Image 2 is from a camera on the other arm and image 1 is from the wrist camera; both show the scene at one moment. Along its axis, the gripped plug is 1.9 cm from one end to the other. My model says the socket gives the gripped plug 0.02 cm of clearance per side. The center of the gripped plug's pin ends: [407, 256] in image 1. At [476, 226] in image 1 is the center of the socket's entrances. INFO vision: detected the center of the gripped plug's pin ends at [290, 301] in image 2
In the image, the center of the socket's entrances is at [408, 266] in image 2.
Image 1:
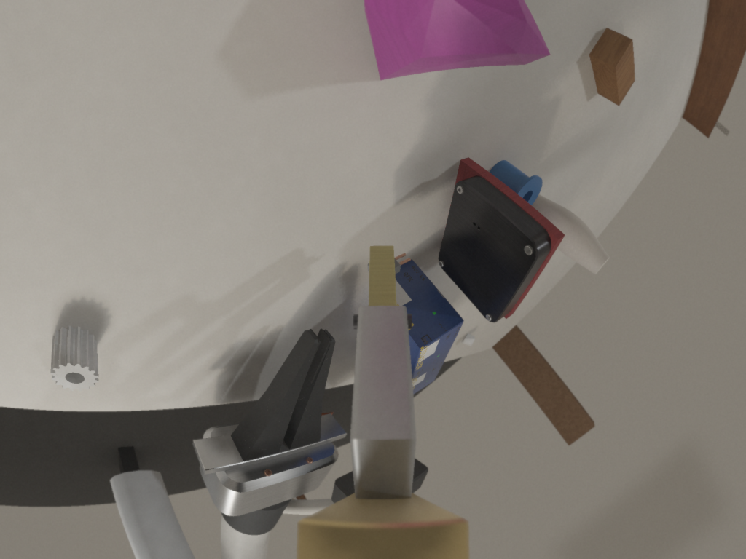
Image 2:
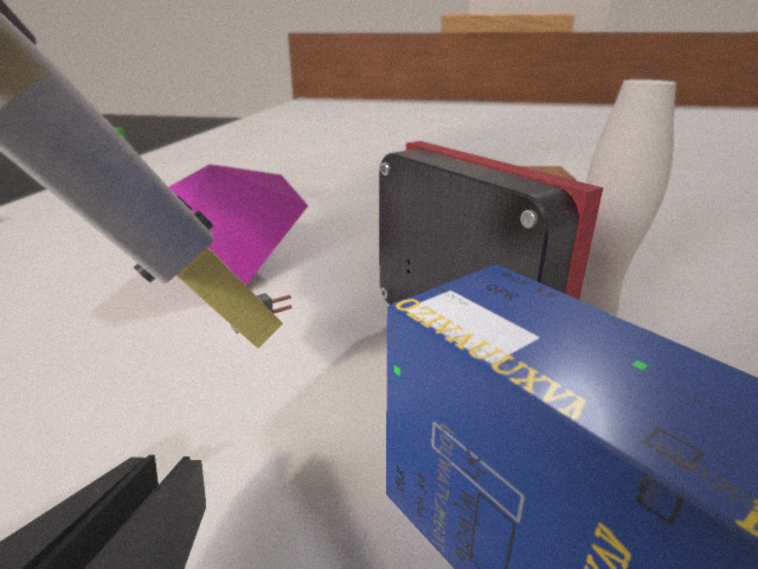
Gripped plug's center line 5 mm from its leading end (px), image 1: [398, 261]
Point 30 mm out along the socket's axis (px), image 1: [432, 247]
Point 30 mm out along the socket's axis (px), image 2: [334, 289]
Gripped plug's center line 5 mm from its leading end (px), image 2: [275, 306]
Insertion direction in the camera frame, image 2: [0.82, -0.26, 0.50]
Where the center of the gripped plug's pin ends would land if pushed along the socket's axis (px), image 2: [405, 266]
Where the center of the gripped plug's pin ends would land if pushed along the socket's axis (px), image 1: [476, 223]
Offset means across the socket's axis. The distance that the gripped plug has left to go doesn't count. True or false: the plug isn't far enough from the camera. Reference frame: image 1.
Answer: True
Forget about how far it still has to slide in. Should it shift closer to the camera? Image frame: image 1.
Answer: No
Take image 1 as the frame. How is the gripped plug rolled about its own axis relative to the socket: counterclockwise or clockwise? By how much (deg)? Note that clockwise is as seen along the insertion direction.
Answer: Counterclockwise, 2 deg
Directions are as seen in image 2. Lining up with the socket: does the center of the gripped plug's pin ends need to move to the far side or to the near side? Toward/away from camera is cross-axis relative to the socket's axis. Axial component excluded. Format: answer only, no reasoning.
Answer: Near side
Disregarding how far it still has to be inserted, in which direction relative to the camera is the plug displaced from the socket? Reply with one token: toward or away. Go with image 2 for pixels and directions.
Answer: away
